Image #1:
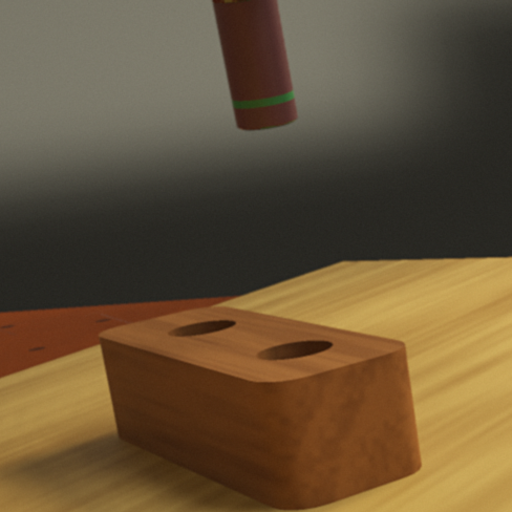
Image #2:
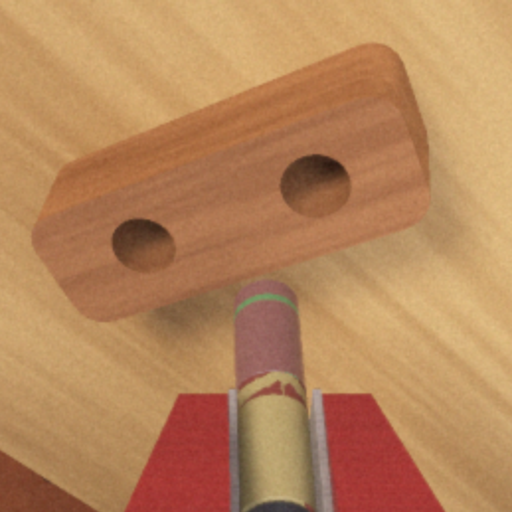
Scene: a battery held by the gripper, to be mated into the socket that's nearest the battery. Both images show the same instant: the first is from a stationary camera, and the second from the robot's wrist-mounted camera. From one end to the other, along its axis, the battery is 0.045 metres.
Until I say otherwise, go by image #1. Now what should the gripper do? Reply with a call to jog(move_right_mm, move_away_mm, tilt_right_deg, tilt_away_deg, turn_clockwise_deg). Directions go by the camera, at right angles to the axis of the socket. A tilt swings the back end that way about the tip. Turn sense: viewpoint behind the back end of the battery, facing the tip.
jog(-1.5, -5.9, 2, 8, 0)
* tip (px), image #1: (267, 123)
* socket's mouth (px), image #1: (294, 350)
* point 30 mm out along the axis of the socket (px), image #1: (266, 176)
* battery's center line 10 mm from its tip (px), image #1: (256, 64)
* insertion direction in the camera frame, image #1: [0.12, 0.96, 0.25]
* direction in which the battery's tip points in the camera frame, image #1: [0.13, 0.92, 0.37]
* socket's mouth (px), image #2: (315, 186)
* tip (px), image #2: (265, 304)
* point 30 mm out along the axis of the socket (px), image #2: (304, 284)
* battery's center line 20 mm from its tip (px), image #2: (270, 392)
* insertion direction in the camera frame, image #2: [0.13, -0.74, 0.66]
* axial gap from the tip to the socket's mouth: 38.2 mm
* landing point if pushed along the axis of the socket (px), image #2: (284, 176)
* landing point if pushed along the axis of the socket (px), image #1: (302, 341)
